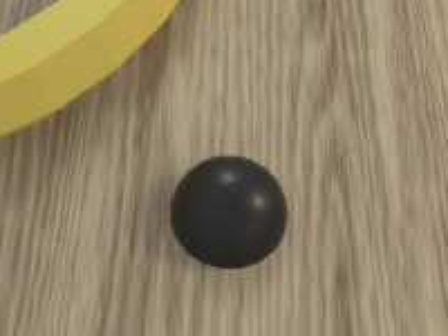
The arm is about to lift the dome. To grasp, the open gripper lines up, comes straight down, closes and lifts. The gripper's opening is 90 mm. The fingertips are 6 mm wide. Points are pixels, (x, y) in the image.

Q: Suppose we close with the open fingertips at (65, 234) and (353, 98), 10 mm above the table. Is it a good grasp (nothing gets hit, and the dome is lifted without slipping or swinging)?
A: No.
